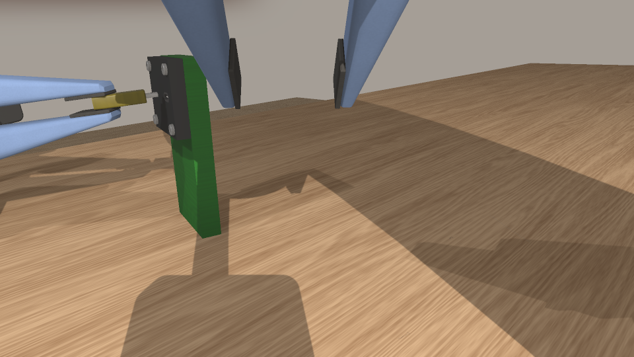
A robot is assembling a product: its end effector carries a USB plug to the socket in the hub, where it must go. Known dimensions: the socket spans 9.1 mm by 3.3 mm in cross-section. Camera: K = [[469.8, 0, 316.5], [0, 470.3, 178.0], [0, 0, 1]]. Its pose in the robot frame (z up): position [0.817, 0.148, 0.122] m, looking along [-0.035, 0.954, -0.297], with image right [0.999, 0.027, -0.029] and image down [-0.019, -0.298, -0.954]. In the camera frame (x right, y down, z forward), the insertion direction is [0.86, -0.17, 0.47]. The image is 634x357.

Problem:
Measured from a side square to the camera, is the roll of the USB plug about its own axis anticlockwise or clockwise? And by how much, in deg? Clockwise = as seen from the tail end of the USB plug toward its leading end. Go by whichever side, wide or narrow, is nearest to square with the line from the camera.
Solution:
Can't tell exactly from this view: somewhere between 30° clockwise and 2° anticlockwise. I'd look again from closer, or from another side.
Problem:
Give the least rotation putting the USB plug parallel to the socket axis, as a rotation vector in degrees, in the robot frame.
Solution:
[-2, 3, 8]
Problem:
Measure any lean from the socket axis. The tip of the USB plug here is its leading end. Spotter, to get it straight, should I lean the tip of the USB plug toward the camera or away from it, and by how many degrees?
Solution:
Away from the camera, 9°
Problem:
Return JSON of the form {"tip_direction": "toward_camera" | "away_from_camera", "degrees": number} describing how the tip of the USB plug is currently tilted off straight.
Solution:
{"tip_direction": "toward_camera", "degrees": 9}
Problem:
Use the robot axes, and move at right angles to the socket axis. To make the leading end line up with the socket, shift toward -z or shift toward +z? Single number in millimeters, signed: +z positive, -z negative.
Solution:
-1.4
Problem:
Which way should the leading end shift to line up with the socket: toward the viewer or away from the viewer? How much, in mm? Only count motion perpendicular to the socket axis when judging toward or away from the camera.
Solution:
Unclear from this view: probably between 15.0 mm toward and 4.0 mm toward. I'd look again from closer, or from another side.
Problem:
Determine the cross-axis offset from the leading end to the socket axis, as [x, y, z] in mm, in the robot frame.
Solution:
[3.4, -5.5, -1.4]
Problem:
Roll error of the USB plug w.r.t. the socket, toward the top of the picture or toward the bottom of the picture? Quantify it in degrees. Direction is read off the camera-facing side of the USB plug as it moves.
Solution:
Can't tell exactly from this view: somewhere between 11° up and 22° down. A closer look or another angle would help.
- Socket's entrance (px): (166, 97)
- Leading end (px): (157, 94)
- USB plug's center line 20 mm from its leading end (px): (121, 99)
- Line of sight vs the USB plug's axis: 87°
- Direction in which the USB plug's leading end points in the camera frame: [0.92, -0.20, 0.33]
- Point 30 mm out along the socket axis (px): (111, 102)
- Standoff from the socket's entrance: 3.4 mm
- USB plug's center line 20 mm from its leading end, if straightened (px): (121, 97)
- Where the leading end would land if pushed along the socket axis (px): (163, 93)
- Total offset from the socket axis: 6.6 mm
